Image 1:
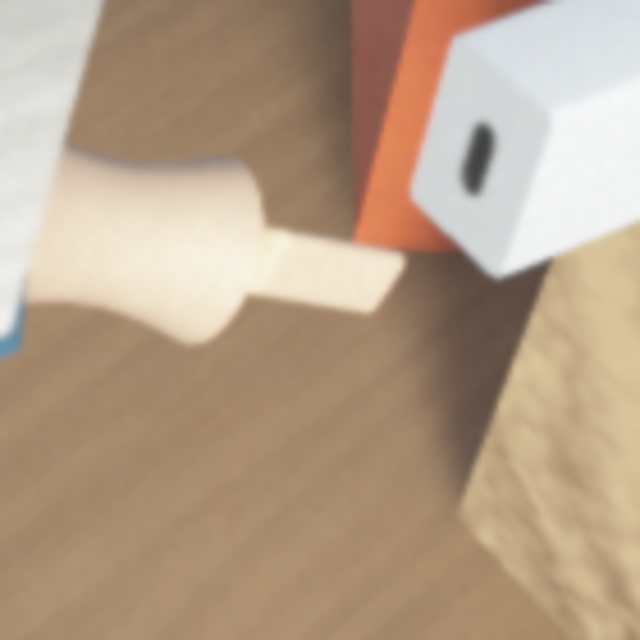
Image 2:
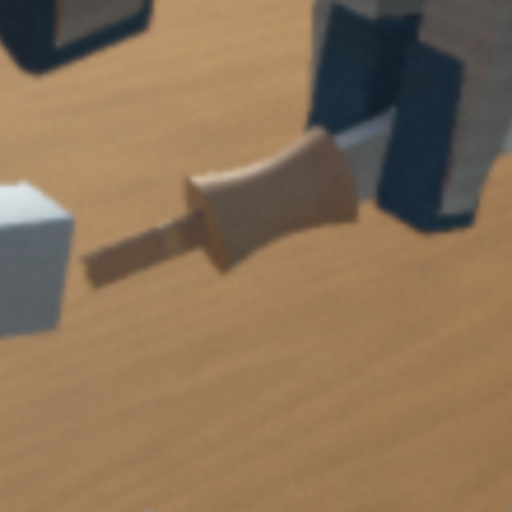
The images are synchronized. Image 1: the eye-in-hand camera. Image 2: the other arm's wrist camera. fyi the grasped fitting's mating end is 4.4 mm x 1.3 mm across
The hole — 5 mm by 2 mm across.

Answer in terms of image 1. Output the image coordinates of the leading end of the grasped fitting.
(383, 282)
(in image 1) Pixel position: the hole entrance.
(477, 159)
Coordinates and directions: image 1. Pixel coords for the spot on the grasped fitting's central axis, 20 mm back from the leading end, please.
(110, 233)
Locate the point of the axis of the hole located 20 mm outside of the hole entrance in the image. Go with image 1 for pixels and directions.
(205, 266)
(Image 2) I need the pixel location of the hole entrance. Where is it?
(40, 257)
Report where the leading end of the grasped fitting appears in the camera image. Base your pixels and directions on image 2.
(86, 273)
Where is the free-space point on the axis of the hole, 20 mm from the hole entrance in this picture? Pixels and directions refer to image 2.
(201, 235)
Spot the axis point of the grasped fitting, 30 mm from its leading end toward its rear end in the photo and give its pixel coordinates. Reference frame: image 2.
(350, 169)
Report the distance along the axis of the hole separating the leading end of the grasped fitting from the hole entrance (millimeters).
8 mm
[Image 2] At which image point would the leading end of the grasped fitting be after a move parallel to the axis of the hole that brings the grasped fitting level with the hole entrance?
(20, 282)
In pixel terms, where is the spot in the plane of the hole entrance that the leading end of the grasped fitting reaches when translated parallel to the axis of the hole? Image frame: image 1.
(489, 239)
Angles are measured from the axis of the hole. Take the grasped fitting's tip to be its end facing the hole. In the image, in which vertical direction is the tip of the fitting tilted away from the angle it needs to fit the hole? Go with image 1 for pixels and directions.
Down
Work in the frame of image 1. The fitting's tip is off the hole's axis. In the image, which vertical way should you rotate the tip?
Up
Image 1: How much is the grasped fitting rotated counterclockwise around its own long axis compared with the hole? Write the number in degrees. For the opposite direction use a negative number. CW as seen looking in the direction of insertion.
0.0
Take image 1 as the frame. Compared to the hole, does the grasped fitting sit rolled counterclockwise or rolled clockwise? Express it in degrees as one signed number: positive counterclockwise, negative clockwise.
0.0
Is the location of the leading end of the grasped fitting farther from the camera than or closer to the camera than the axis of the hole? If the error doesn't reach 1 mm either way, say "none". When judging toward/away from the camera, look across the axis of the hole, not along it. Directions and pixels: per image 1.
Farther
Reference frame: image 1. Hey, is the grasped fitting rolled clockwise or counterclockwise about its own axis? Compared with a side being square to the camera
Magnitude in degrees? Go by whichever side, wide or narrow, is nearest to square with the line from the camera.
Clockwise, 31.6°
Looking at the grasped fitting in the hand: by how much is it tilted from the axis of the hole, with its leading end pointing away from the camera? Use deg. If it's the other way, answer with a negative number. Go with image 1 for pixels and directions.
10.1
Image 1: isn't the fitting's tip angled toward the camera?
no
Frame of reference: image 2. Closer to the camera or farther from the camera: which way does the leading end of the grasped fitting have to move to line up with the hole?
Closer
